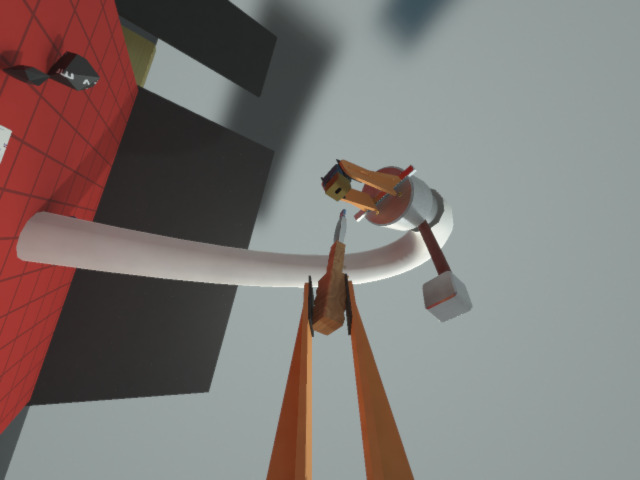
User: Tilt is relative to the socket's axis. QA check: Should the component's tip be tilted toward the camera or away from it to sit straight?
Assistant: The tip should be tilted 5° toward the camera.

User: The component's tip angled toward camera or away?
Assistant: away

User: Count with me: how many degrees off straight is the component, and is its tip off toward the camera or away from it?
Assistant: 5 degrees, away from the camera.

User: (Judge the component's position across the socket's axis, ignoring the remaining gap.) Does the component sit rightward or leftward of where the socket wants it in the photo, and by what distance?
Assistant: Rightward, 1.8 mm

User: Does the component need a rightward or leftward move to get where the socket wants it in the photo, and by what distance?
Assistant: Leftward, 1.8 mm

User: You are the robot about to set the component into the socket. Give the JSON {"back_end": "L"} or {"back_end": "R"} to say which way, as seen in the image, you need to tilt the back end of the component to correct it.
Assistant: {"back_end": "R"}

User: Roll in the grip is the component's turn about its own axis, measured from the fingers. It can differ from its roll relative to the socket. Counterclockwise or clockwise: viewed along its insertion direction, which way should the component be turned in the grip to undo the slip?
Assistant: It should be turned counterclockwise in the grip.
